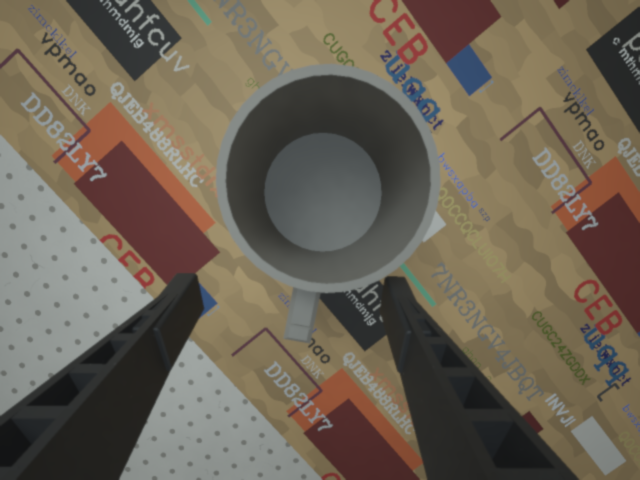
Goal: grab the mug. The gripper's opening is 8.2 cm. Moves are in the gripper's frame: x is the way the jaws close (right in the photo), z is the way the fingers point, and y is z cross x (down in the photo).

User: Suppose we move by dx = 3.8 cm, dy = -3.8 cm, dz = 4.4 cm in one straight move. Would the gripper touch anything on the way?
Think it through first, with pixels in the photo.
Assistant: Path of the gripper's tip: [292, 293] to [367, 186]
Height above the table: 5.9 cm to 3.1 cm
After 3.4 cm, a finger hits the mug at [245, 217].
Answer: Yes

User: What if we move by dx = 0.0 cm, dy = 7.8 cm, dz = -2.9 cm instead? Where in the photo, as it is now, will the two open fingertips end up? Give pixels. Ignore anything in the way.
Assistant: [206, 456] and [374, 457]

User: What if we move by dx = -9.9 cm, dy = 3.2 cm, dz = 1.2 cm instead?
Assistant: [34, 322] and [188, 324]

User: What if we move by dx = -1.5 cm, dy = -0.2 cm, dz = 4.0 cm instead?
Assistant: [199, 245] and [341, 248]
